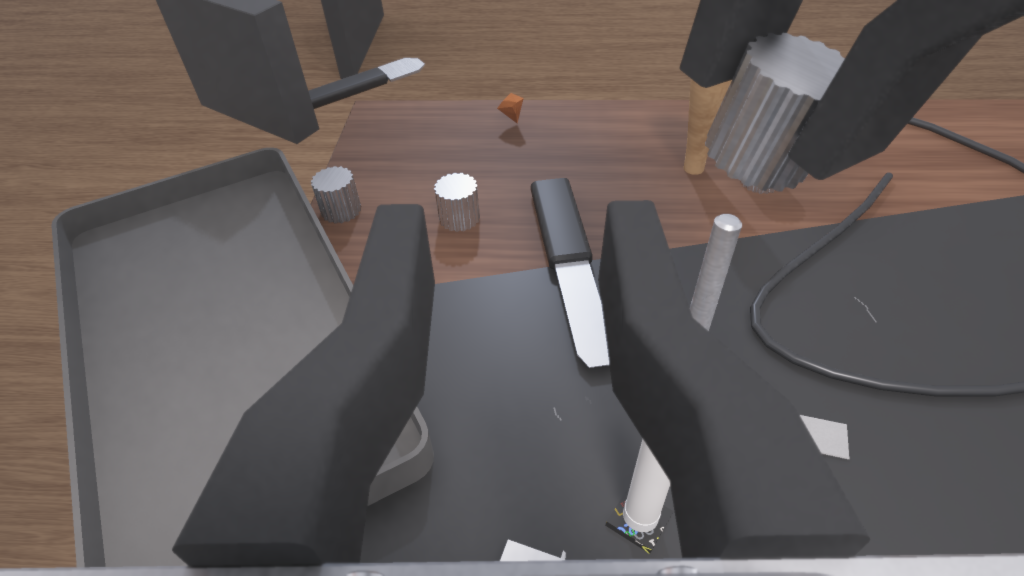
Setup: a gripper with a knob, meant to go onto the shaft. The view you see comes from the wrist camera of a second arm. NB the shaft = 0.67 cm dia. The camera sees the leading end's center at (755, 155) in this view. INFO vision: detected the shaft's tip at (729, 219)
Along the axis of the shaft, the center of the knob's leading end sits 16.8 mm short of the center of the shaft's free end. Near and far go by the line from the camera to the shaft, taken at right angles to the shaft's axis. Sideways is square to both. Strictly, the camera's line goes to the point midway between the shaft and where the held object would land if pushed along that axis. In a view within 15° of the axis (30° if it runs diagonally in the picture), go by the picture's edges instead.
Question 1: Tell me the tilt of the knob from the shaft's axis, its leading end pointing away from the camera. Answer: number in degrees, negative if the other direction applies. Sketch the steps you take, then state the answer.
Leading end at (755, 155)
20 mm back along its center line: (796, 80)
If it were straight, that would be at (781, 72)
The difference has a component of 4.0 px towards the camera
At about 1.86 px/mm, that's 4.0 / 1.86 = 2.2 mm
Its tail end leans asin(2.2 / 20) = 6° that way, so its leading end points away from the camera
Answer: 6

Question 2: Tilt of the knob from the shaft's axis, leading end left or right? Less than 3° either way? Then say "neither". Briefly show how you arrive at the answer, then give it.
Leading end at (755, 155)
20 mm back along its center line: (796, 80)
If it were straight, that would be at (781, 72)
The difference has a component of 16.7 px right
At about 5.03 px/mm, that's 16.7 / 5.03 = 3.3 mm
Its tail end leans asin(3.3 / 20) = 9° that way, so its leading end points left
Answer: Left

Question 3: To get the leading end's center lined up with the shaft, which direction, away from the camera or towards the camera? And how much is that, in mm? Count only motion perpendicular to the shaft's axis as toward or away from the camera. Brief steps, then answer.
Leading end at (755, 155), shaft at (729, 219)
Gap along the axis ≈ 16.8 mm
Pushed straight on, it lands at (737, 214)
Its miss has a component of 6.8 px away from the camera
Scale that way ≈ 2.23 px/mm
Offset = 6.8 / 2.23 = 3.0 mm
Answer: Towards, 3.0 mm

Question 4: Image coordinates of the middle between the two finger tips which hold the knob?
(778, 107)

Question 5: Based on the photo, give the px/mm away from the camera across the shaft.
2.3

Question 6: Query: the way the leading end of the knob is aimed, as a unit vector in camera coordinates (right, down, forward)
[-0.14, 0.62, 0.77]
